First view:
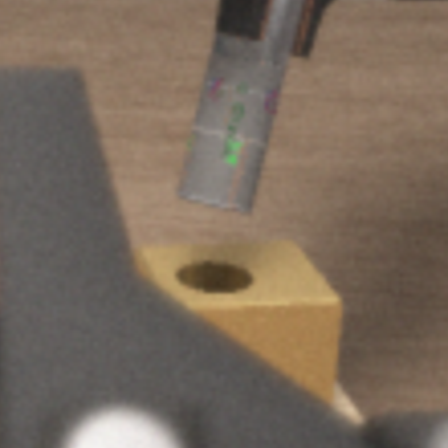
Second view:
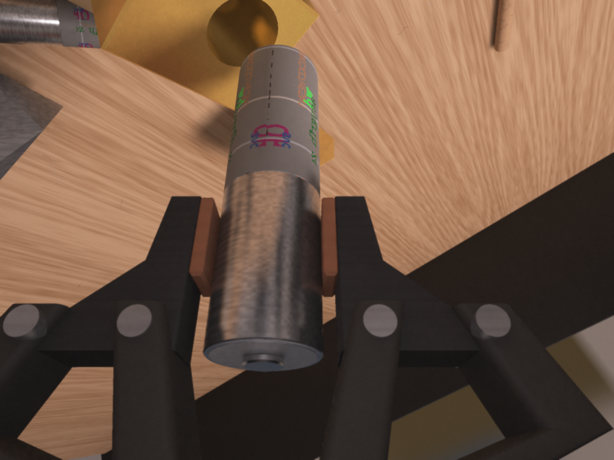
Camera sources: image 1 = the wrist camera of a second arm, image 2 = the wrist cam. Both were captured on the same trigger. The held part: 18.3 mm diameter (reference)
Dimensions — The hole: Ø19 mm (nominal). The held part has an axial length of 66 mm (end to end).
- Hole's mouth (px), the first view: (214, 277)
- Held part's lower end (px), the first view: (213, 205)
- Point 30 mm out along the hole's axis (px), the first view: (221, 163)
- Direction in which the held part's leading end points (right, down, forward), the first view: [-0.22, 0.97, 0.07]
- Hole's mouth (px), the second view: (243, 33)
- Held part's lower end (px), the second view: (278, 78)
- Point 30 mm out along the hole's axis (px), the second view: (282, 109)
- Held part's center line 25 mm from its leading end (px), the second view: (274, 159)
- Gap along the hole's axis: 20 mm
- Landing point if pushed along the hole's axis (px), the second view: (253, 31)
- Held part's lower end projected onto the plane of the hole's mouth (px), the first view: (208, 280)

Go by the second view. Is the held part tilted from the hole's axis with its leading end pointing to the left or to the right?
Right

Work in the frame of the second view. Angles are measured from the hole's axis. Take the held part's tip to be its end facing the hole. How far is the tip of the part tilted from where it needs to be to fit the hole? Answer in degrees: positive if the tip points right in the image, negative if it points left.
+20°

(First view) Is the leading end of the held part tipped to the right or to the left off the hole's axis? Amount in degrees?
Left, 10°

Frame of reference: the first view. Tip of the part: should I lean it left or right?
Right.

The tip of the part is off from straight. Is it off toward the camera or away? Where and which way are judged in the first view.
toward

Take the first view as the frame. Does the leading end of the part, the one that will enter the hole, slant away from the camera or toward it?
toward
